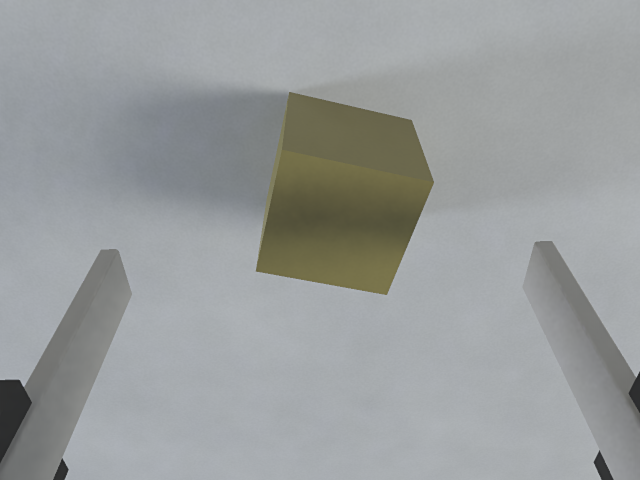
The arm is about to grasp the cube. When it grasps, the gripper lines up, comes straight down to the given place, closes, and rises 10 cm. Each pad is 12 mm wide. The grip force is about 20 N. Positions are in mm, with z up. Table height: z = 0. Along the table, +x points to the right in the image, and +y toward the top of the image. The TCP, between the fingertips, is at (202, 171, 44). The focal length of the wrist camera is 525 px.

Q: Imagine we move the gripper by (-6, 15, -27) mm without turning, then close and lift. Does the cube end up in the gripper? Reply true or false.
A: true

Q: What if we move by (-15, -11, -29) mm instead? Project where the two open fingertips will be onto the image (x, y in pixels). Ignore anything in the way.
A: (111, 231) and (423, 225)

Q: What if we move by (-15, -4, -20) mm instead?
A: (92, 231) and (431, 224)
